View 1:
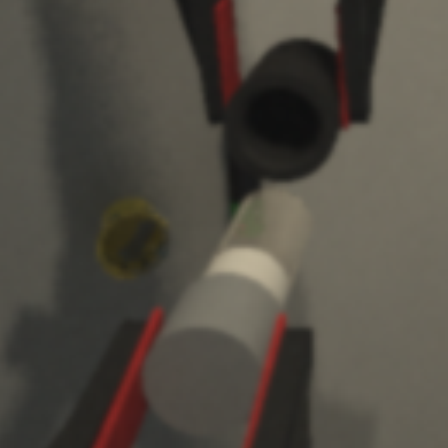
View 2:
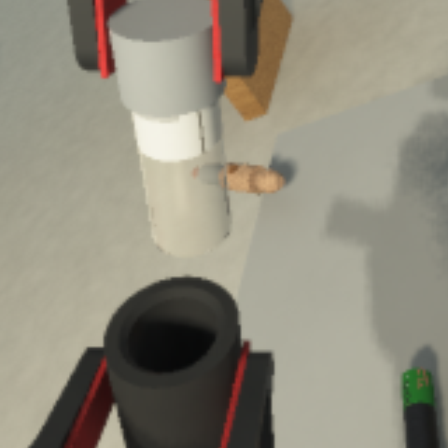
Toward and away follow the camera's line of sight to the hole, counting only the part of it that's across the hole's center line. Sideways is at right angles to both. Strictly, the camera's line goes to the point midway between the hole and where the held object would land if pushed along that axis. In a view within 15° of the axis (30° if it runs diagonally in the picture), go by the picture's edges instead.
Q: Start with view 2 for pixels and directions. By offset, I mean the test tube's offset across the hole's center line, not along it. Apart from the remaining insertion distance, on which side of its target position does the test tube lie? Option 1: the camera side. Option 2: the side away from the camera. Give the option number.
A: 2

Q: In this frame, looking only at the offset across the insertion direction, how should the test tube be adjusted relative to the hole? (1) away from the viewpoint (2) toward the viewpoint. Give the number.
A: 2

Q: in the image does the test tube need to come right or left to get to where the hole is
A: left
